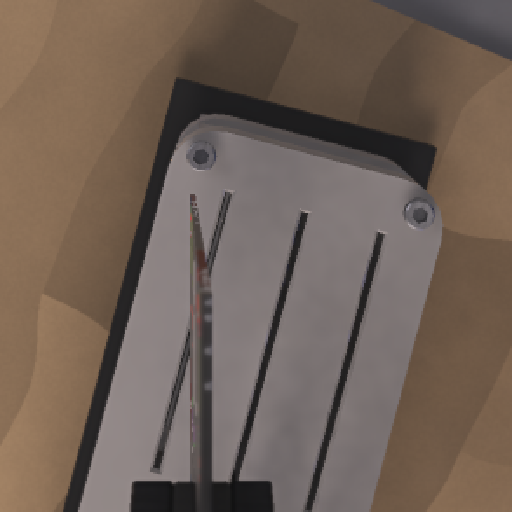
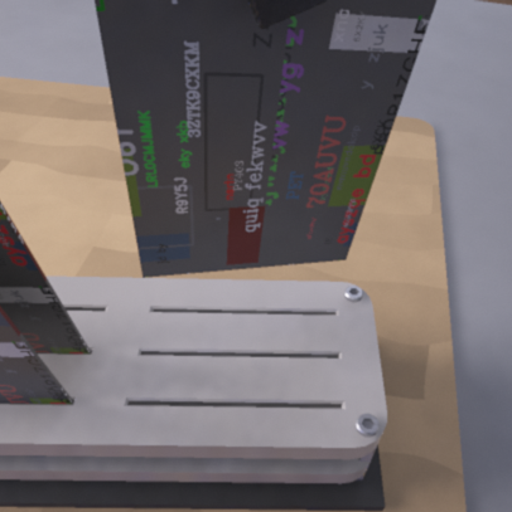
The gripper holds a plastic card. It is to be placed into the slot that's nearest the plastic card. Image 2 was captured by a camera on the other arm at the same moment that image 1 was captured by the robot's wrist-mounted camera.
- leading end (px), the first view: (192, 356)
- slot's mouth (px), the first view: (192, 331)
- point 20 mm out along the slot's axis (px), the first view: (187, 375)
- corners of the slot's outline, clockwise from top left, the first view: (223, 196), (230, 198), (160, 466), (154, 464)
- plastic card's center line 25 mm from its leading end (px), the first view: (194, 404)
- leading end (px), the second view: (250, 267)
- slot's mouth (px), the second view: (244, 310)
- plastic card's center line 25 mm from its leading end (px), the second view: (258, 191)
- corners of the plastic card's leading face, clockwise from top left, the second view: (148, 275), (340, 258), (341, 261), (148, 277)
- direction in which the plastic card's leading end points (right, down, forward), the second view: [-0.15, 0.61, 0.78]
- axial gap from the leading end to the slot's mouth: 19 mm
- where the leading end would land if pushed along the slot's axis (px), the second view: (253, 311)
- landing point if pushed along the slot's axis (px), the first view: (196, 318)

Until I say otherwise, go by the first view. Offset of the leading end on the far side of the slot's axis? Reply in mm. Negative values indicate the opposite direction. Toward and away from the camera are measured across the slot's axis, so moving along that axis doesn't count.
-3

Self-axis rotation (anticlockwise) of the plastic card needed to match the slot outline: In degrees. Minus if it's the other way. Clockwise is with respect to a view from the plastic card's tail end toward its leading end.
-15

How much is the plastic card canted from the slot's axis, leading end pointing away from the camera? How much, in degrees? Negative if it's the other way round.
7

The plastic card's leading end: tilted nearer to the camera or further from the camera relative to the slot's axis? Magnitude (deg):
further, 7°

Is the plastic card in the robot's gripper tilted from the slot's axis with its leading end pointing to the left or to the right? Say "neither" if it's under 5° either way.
neither

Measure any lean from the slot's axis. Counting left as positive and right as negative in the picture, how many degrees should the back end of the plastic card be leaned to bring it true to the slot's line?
2°
